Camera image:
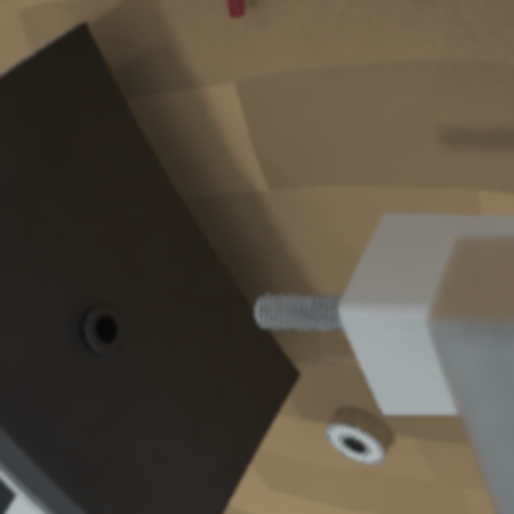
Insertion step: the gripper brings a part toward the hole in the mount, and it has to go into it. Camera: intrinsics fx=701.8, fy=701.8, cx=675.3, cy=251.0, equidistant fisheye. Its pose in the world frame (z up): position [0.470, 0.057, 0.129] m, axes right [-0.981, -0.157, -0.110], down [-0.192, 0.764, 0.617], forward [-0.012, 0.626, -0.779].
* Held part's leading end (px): (264, 311)
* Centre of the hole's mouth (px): (106, 329)
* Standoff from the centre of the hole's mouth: 61.2 mm
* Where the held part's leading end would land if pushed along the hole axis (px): (98, 330)
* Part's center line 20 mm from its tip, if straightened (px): (348, 301)

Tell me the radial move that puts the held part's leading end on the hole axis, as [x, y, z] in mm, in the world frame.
[-0.5, 1.1, -1.9]

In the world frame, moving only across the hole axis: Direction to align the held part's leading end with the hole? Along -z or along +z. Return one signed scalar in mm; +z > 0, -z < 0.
-1.9

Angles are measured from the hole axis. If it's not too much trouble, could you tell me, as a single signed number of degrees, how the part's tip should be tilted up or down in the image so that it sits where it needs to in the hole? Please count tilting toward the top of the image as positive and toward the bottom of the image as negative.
-6°

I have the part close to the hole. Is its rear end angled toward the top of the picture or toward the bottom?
Bottom

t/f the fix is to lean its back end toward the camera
true

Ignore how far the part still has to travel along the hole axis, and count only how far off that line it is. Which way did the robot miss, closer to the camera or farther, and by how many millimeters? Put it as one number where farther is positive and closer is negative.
-2.2 mm

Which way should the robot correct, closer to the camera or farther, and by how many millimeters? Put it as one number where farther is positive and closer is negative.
+2.2 mm
